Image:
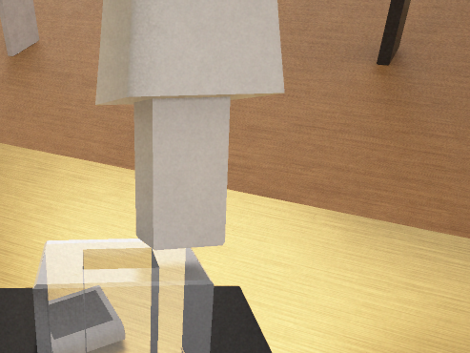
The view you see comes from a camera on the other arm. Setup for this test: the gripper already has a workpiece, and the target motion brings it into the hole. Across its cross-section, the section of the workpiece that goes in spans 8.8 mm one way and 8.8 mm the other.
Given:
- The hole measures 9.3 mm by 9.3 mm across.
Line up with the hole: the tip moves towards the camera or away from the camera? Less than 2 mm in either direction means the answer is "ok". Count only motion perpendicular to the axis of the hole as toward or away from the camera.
ok

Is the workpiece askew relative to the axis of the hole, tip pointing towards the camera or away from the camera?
Towards

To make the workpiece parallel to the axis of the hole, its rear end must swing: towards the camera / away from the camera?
Towards

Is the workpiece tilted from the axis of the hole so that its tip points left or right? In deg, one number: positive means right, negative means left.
+1

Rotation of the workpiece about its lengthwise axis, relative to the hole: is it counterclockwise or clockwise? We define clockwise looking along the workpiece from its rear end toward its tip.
Counterclockwise

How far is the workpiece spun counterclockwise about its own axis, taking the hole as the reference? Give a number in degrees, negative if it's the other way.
+9
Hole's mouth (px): (119, 258)
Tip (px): (178, 241)
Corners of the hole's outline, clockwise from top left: (83, 249), (151, 247), (159, 267), (82, 269)
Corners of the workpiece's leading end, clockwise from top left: (138, 238), (199, 234), (222, 245), (154, 250)
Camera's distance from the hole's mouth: 7.5 cm
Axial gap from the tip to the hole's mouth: 2.2 mm
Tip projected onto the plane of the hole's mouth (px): (177, 259)
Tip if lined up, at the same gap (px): (119, 240)
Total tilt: 4°
